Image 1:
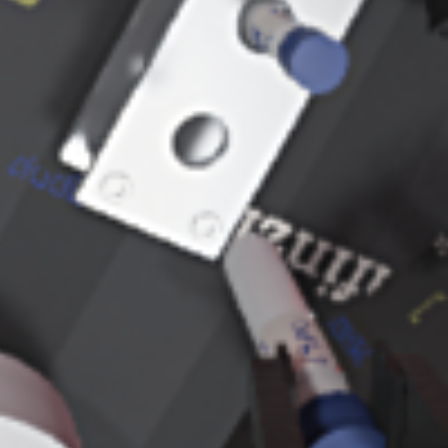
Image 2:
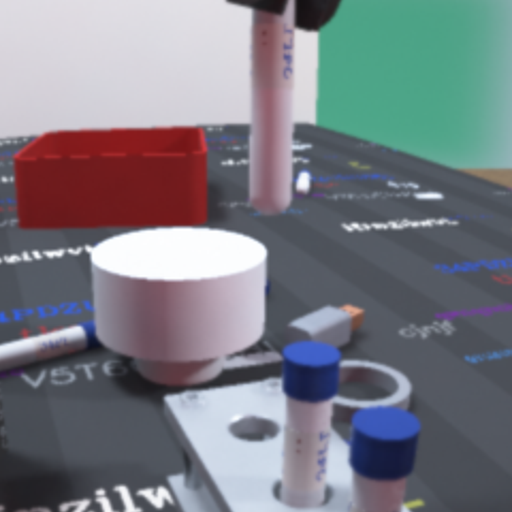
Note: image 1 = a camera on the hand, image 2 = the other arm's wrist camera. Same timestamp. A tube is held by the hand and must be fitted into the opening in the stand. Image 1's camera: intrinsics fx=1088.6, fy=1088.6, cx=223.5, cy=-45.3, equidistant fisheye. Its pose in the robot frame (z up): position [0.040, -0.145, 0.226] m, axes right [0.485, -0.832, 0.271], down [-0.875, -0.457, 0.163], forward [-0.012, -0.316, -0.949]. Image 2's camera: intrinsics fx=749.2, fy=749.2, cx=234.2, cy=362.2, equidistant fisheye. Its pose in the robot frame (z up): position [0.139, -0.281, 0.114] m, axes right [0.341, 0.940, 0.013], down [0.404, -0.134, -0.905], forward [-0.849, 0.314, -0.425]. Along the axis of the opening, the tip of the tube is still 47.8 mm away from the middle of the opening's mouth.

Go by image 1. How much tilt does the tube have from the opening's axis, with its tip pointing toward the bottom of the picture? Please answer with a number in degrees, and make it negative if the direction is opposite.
-4
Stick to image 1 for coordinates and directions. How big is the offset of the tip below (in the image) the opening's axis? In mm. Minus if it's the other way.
1.2
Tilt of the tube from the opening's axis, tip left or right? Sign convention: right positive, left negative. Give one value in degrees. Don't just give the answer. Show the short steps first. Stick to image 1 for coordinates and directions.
Tip at x=246, y=248
30 mm back along its center line: x=295, y=353
If it were straight, that would be at x=311, y=338
The difference has a component of 15.6 px left
At about 7.17 px/mm, that's 15.6 / 7.17 = 2.2 mm
Its rear end leans asin(2.2 / 30) = 4° that way, so its tip points right
Answer: 4
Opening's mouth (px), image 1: x=200, y=141
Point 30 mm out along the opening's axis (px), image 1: x=243, y=197
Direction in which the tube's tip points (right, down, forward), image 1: [-0.20, -0.23, 0.95]
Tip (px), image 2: x=270, y=215
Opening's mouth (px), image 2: x=254, y=427
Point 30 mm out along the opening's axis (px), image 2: x=257, y=303
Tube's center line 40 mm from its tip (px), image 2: x=273, y=22
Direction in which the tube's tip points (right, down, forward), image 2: [-0.01, 0.94, 0.34]
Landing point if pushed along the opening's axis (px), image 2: x=263, y=417
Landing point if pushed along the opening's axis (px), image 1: x=175, y=149
